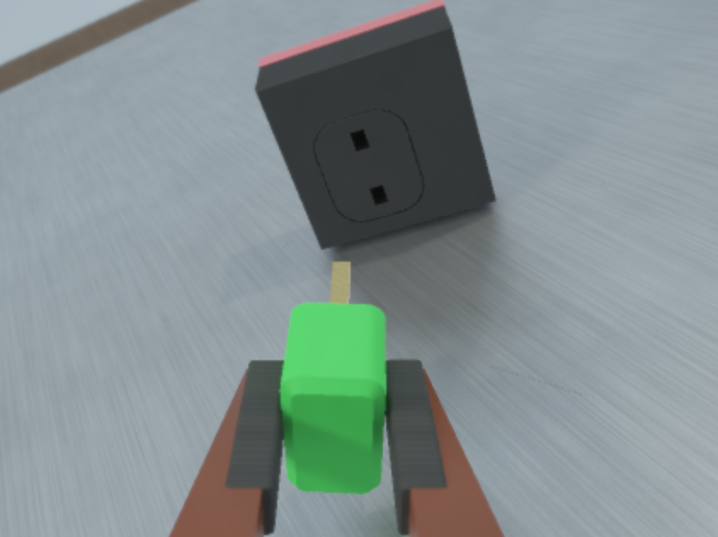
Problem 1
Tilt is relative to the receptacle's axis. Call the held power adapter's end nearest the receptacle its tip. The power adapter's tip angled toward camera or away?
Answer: toward
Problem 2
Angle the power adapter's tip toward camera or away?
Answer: away
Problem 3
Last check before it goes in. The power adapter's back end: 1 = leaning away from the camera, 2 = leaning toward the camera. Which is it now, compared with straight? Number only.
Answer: 1
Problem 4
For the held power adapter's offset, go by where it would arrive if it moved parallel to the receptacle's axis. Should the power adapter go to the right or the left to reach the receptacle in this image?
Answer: The right
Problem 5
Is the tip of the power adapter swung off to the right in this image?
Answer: Yes.
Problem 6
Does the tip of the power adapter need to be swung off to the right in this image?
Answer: No.
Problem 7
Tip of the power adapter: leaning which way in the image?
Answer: Right
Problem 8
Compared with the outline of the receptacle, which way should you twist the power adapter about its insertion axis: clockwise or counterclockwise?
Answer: Twist it counterclockwise.
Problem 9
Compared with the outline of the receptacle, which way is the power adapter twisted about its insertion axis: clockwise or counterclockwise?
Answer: It's twisted clockwise.
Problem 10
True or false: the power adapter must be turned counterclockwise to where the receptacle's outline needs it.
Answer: True
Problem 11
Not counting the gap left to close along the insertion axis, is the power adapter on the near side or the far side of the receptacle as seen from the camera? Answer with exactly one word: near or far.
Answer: near
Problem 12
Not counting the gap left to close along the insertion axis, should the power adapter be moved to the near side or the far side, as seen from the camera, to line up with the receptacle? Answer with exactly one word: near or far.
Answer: far
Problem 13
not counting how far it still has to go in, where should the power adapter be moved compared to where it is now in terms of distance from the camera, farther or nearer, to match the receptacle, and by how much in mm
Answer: farther, 5 mm
